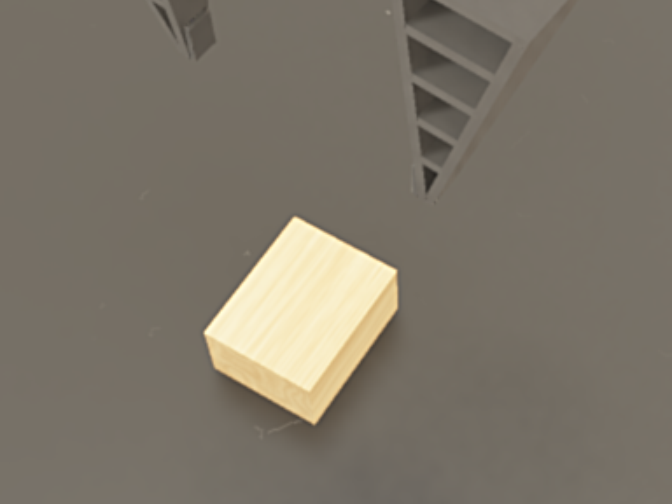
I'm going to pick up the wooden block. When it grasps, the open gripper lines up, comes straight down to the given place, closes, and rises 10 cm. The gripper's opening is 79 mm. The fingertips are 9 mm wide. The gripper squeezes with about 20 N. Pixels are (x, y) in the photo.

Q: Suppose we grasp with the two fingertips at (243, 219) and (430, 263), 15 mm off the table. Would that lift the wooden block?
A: No
